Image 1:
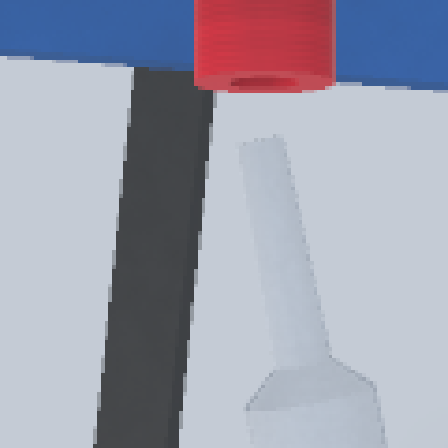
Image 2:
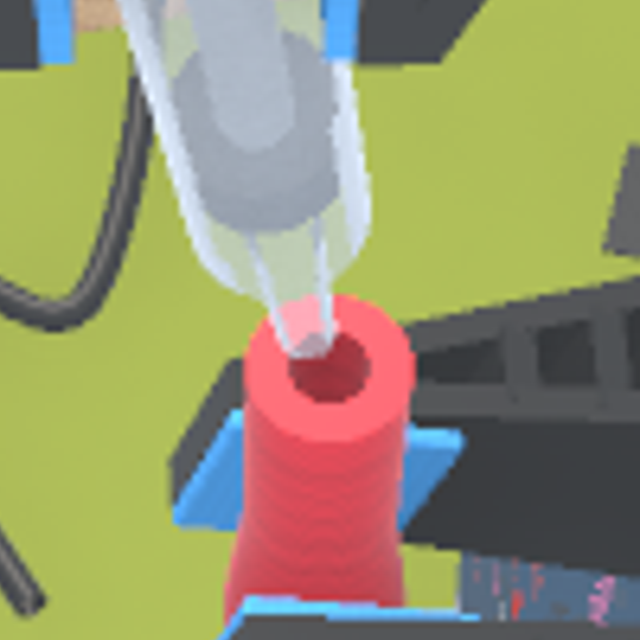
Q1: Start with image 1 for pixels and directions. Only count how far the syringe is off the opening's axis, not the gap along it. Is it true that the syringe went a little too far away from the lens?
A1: Yes

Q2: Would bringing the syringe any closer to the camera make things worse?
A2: No

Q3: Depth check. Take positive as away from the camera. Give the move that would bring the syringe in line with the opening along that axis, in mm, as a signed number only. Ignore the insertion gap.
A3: -1.8

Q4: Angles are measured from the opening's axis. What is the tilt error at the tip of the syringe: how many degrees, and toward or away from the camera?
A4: 7° toward the camera

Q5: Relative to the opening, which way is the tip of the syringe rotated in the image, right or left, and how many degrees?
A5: Left, 11 degrees
